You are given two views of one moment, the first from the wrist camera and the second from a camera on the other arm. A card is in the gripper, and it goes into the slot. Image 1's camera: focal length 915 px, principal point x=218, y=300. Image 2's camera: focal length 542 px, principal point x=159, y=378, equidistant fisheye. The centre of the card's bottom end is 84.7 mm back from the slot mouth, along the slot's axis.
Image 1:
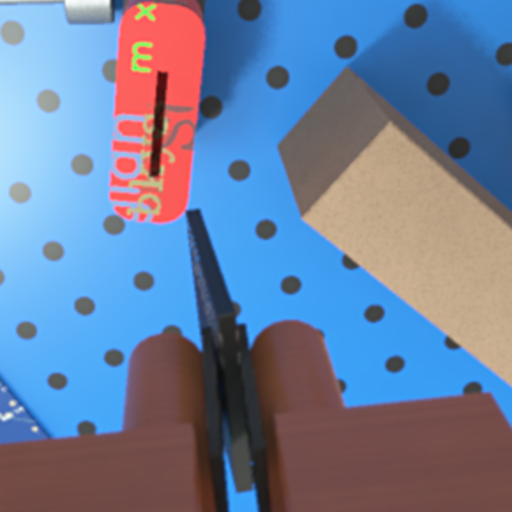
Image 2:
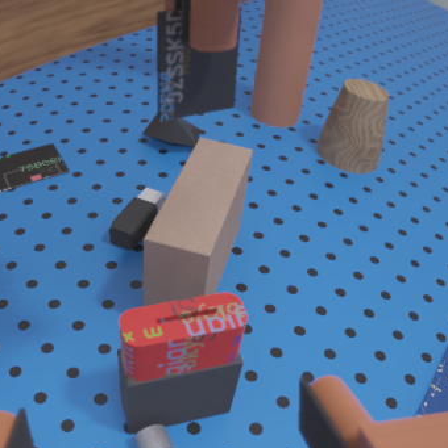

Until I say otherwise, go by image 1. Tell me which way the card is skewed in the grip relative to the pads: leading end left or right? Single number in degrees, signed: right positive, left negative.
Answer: -5
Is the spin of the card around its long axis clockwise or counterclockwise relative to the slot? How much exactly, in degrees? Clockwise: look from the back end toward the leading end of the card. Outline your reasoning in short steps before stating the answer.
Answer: Across its leading end, its midline runs from x=194, y=287 to x=208, y=285
Matched to the slot, that would run from x=194, y=286 to x=208, y=287
So it's rolled about 12° counterclockwise
=> 12 degrees counterclockwise
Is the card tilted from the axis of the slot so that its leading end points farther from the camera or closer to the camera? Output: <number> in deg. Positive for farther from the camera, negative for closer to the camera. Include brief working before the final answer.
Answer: If it were straight, the card would be seen about 25° from end-on
It's seen about 26° from end-on
Its back end leans 26 - 25 = 1° farther from the camera, so its leading end points closer to the camera
=> -1
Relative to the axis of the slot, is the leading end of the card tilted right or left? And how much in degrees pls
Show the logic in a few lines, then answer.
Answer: Leading end at x=201, y=286
30 mm back along its center line: x=233, y=399
If it were straight, that would be at x=207, y=399
The difference has a component of 26.1 px right
At about 8.78 px/mm, that's 26.1 / 8.78 = 3.0 mm
Its back end leans asin(3.0 / 30) = 6° that way, so its leading end points left
=> 6 degrees left
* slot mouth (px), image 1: x=158, y=125
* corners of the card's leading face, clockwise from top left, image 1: x=184, y=209, x=199, y=207, x=216, y=357, x=202, y=359
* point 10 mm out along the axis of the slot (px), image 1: x=157, y=138
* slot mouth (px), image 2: x=187, y=315
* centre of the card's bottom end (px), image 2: x=196, y=113
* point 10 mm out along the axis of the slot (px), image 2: x=189, y=299
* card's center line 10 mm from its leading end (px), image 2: x=198, y=81
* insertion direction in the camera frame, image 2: [-0.03, 0.53, 0.85]
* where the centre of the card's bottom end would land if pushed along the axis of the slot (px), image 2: x=180, y=301
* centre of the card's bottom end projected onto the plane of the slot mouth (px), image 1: x=192, y=127
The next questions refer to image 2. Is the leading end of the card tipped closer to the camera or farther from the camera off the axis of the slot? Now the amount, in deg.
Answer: 5 degrees closer
